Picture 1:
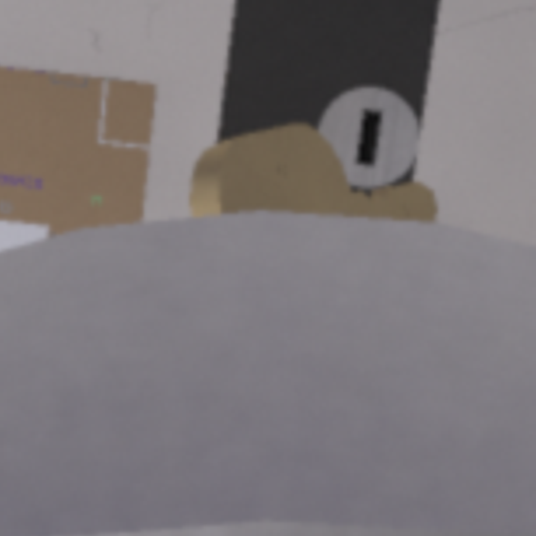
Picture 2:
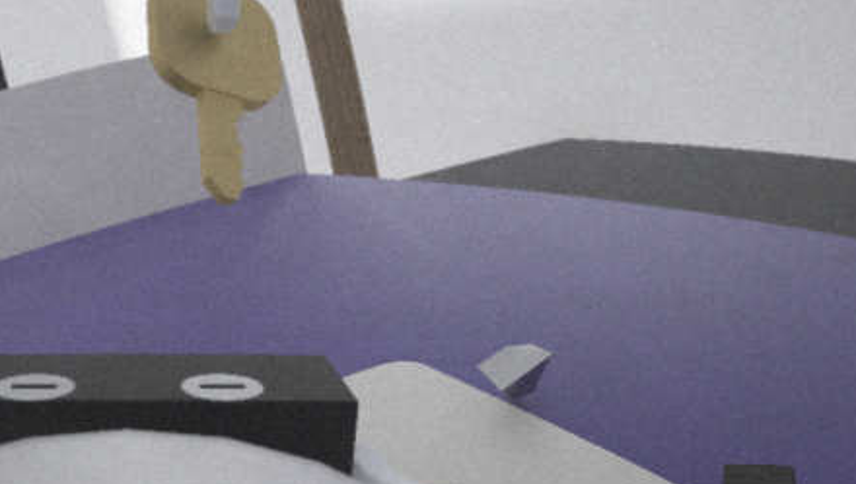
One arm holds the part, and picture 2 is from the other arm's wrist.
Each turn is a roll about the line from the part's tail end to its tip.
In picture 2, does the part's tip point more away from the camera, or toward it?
Toward
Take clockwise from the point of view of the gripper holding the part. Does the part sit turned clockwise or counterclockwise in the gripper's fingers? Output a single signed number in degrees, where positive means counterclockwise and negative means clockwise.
17
